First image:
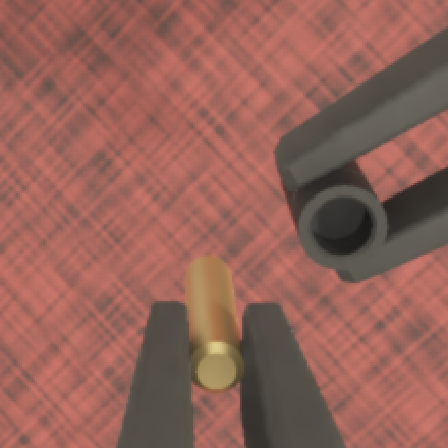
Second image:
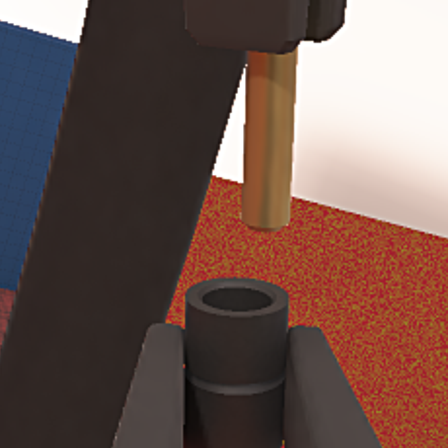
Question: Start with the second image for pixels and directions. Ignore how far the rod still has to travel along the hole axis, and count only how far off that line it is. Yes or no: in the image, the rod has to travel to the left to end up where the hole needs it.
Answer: Yes

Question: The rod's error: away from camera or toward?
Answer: Away from the camera.

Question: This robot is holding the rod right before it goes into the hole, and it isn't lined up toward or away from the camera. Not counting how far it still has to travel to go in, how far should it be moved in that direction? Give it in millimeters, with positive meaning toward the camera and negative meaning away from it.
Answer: +18.7 mm
